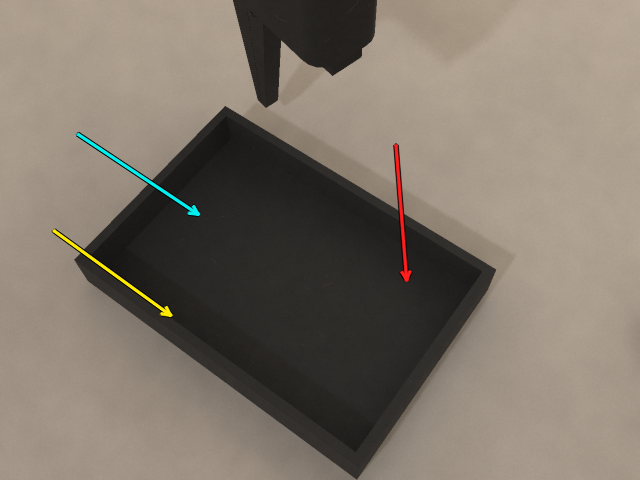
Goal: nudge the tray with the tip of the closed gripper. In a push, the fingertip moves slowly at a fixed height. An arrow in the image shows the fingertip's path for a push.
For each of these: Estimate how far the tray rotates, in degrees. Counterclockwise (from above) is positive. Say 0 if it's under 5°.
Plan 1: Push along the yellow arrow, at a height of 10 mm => 17
